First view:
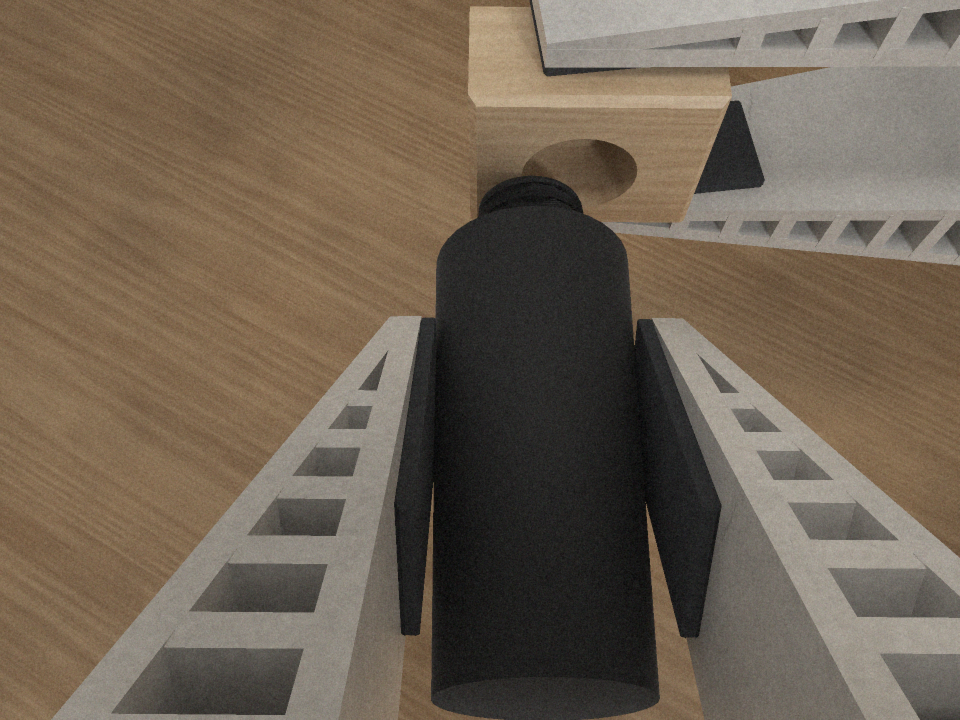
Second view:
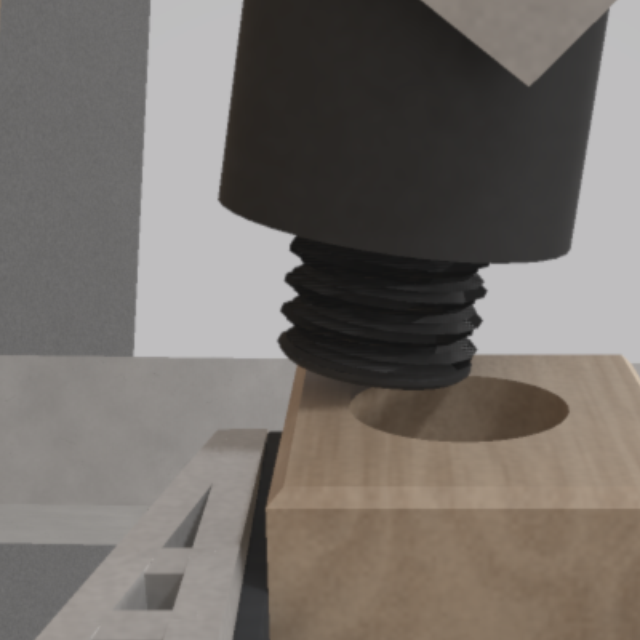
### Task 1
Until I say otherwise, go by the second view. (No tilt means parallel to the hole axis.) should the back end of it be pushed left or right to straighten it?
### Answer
left

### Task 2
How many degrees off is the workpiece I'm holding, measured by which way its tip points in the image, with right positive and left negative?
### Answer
-8°

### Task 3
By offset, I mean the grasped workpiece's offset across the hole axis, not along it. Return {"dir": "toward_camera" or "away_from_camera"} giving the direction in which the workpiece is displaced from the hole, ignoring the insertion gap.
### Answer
{"dir": "away_from_camera"}

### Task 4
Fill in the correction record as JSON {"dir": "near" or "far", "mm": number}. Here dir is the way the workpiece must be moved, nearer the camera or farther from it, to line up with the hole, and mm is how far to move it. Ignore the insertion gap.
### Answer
{"dir": "near", "mm": 6.6}

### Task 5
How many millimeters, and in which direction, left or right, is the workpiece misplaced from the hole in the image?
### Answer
6.5 mm, left

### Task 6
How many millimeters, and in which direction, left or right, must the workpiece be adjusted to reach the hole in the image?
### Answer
6.5 mm, right

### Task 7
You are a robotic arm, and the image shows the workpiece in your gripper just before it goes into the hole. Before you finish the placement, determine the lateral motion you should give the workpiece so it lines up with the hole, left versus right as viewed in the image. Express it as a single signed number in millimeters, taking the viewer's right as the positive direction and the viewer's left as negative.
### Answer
+6.5 mm
